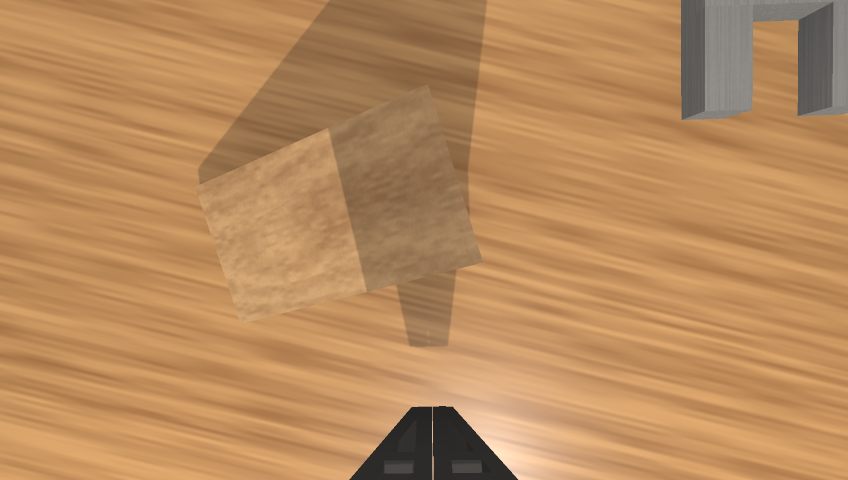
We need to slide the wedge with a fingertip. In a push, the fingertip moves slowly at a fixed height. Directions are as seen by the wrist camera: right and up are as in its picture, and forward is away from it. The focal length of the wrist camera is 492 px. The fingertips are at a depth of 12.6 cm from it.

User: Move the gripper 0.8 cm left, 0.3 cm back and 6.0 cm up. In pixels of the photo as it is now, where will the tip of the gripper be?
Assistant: [402, 184]

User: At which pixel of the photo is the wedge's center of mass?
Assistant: [361, 209]

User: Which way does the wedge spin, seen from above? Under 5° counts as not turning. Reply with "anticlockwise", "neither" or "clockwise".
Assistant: anticlockwise
